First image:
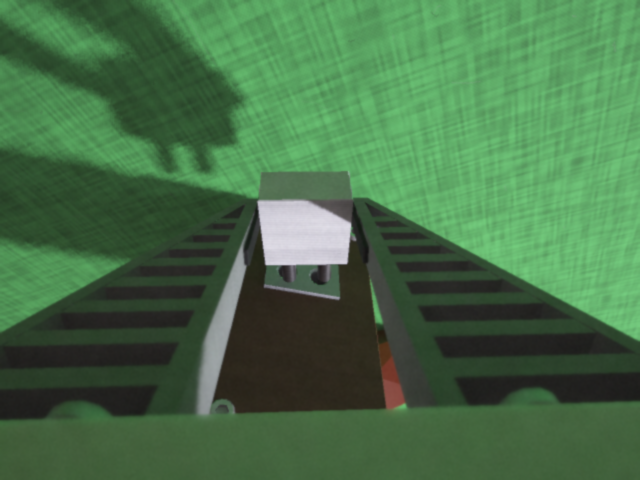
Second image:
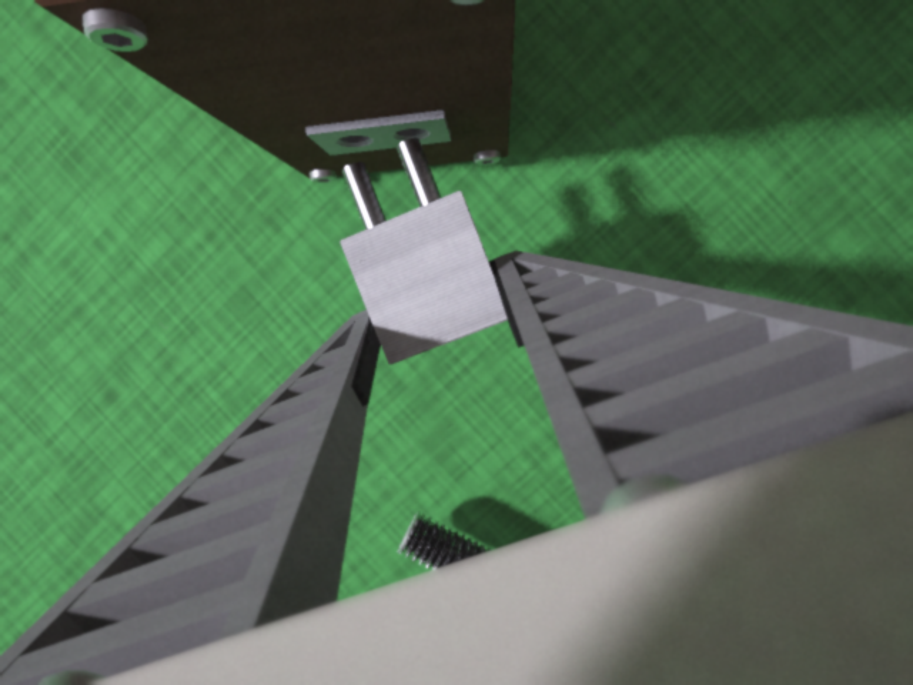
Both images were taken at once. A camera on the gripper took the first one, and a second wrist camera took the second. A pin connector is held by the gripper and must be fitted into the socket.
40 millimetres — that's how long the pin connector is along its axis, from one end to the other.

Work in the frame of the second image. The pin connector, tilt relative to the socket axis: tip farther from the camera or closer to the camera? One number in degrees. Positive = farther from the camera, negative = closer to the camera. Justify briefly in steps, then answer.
If it were straight, the pin connector would be seen about 75° from end-on
It's seen about 73° from end-on
Its rear end leans 75 - 73 = 2° closer to the camera, so its tip points farther from the camera
So: 2

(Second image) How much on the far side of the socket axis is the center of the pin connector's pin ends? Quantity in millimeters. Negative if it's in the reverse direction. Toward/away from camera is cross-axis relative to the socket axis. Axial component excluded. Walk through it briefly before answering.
The second image: tip at [380, 155], socket at [382, 138]
The first image: tip at [306, 276], socket at [303, 274]
Let g be the gap along the axis, d the offset away from the second image's camera, and s the offset to the right in the second image
s ≈ -0.9 mm
In the second image it looks 3.2 mm out along the axis: 0.96 g + 0.29 d = 3.2
In the first image it looks -0.5 mm out along the axis: 0.66 g + 0.75 d - 0.08 s = -0.5
Solving: g = 4.9 mm, d = -5.0 mm
So: -5.0

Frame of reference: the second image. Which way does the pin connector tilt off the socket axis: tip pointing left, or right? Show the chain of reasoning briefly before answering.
Tip at [380, 155]
30 mm back along its center line: [435, 296]
If it were straight, that would be at [394, 305]
The difference has a component of 40.7 px right
At about 4.94 px/mm, that's 40.7 / 4.94 = 8.2 mm
Its rear end leans asin(8.2 / 30) = 16° that way, so its tip points left
So: Left

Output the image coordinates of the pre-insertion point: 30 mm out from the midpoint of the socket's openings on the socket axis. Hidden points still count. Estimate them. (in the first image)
[329, 215]

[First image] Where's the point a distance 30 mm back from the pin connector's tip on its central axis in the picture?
[305, 211]

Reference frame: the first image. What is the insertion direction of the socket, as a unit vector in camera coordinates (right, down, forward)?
[-0.29, 0.67, 0.69]

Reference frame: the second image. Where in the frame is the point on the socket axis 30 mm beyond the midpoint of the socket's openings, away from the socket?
[396, 282]

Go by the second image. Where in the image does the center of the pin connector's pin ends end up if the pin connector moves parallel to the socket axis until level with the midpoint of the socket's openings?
[377, 130]

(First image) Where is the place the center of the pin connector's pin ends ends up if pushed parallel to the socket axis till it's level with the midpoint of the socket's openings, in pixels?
[303, 285]
